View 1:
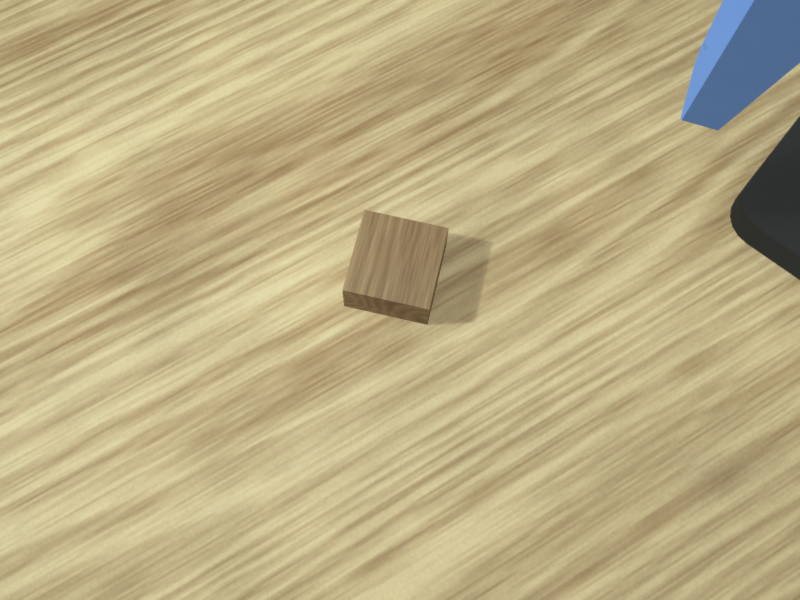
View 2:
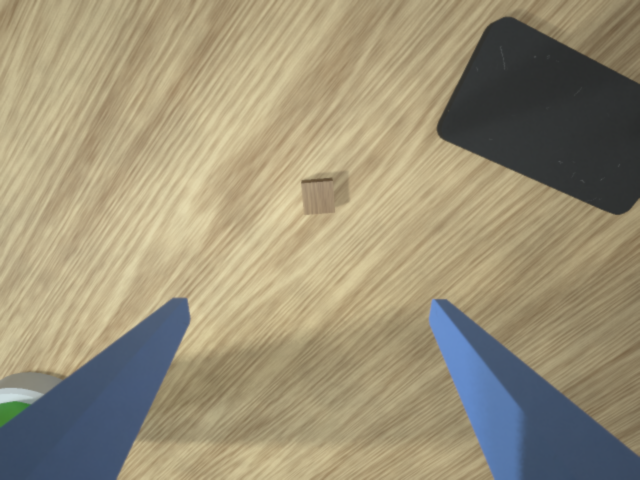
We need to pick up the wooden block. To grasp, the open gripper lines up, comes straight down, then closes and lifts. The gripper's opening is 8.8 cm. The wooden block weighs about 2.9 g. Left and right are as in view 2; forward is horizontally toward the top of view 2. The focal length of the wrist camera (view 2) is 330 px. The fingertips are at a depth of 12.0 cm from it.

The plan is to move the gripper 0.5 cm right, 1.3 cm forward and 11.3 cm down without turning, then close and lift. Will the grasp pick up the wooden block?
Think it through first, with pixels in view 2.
Open fingertips: (254, 194) and (386, 196)
Their height above the table: 0.7 cm
Way in: clear.
The fingers overlap it by 0.4 cm from their tips.
Width at the pads: 2.1 cm
Once gripped, the pads press on it head-on.
Weight: about 2.9 g
Center of mass: (318, 196), 0.1 cm horizontally from the middle of where it's gripped
The pads can hold that.
Answer: Yes

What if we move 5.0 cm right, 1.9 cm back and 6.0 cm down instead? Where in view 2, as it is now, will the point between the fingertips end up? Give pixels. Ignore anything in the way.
(402, 275)

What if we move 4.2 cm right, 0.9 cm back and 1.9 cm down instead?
(410, 301)
